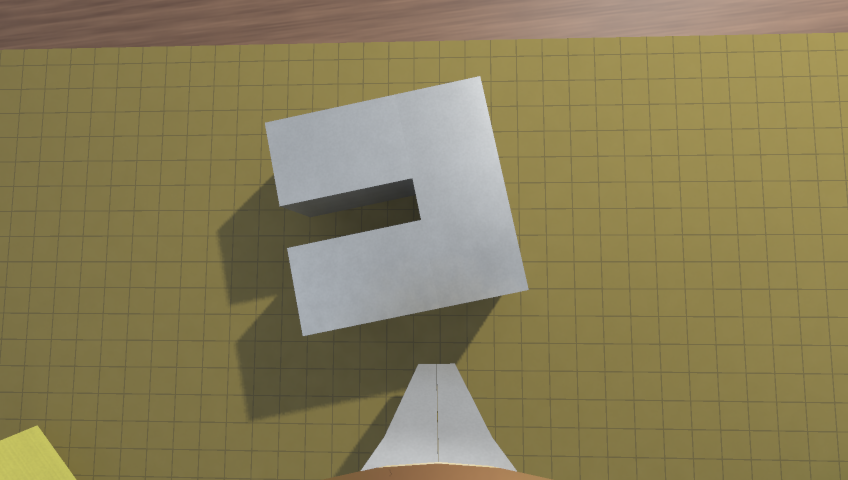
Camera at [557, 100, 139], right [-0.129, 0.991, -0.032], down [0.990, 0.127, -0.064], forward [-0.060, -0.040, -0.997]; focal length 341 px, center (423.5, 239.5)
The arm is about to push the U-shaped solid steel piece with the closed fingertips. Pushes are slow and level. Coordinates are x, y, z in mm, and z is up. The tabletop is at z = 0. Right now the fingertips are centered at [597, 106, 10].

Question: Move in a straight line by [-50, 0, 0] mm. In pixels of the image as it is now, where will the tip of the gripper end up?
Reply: [452, 236]

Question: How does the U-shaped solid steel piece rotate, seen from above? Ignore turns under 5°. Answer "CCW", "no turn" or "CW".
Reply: CCW

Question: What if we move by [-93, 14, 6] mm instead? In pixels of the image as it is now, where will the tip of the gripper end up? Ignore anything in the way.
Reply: [505, 125]
